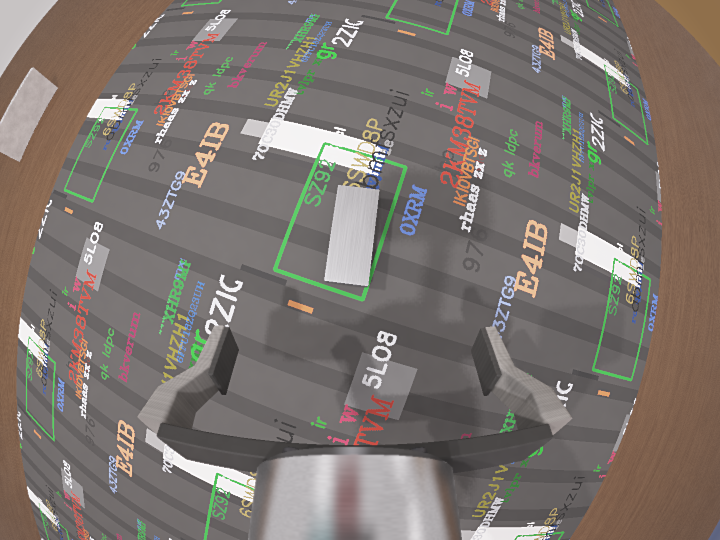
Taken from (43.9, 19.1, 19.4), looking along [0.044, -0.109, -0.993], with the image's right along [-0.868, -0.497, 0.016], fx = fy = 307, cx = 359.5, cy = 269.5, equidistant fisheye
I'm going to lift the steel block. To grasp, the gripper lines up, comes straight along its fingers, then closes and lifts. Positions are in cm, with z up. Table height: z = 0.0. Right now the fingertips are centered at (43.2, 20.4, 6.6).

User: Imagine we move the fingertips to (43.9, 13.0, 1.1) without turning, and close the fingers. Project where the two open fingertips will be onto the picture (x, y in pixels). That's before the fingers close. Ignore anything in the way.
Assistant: (319, 219) and (481, 223)

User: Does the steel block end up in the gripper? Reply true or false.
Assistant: true

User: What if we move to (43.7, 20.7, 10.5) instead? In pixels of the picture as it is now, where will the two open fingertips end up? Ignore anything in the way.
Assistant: (177, 346) and (503, 351)

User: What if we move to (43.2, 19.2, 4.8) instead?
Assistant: (260, 313) and (472, 313)
